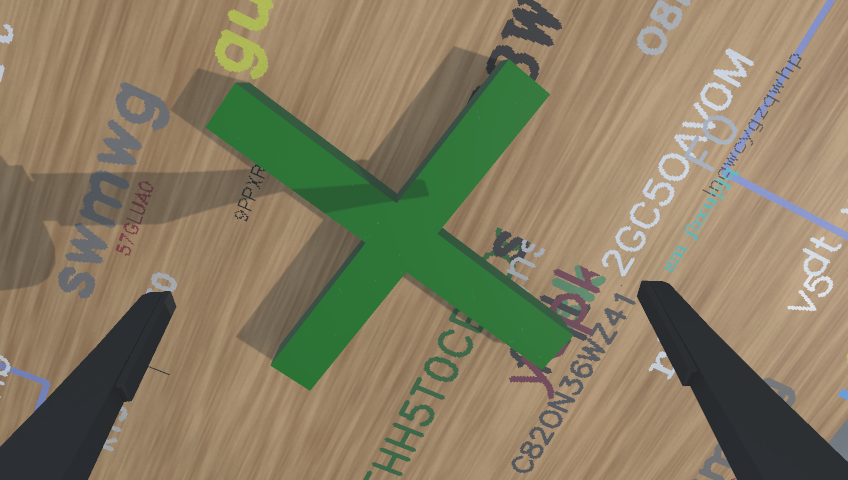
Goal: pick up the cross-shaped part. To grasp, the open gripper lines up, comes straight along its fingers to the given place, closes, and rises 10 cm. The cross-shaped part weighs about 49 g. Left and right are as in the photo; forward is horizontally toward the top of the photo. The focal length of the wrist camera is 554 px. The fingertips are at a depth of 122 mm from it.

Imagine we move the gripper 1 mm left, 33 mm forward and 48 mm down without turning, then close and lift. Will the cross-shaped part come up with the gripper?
No.
